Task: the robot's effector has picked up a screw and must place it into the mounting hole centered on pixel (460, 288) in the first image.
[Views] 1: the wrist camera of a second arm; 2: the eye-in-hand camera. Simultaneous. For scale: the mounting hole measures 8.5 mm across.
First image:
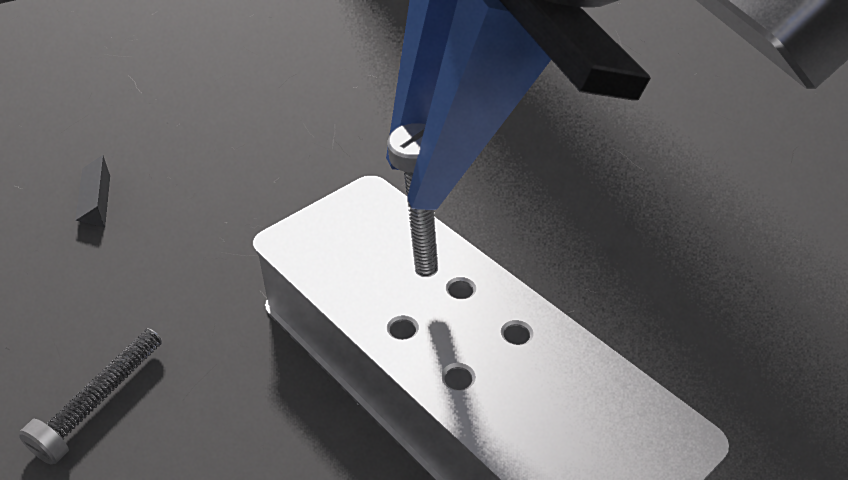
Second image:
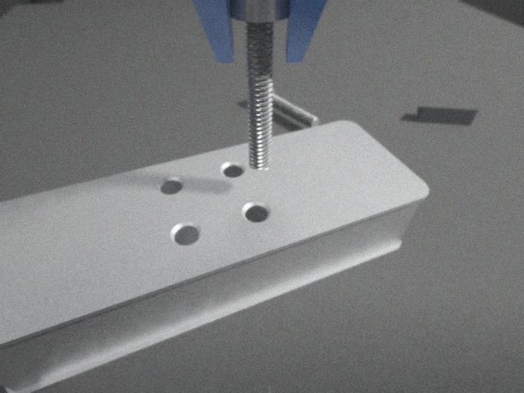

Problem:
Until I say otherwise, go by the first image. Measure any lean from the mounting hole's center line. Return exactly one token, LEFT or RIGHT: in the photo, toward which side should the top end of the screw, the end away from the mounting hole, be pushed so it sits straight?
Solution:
RIGHT
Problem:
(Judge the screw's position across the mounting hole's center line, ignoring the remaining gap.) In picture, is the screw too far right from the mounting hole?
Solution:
No
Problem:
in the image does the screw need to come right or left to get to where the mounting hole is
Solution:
right
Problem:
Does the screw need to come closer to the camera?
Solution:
No.
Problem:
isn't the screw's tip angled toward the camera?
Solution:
no
